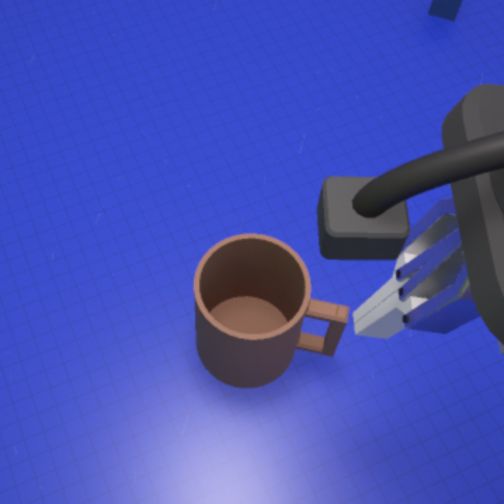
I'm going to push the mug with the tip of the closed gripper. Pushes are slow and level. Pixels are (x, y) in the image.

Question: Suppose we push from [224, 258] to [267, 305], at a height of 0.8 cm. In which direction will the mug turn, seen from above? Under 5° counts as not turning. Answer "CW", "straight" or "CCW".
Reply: CW
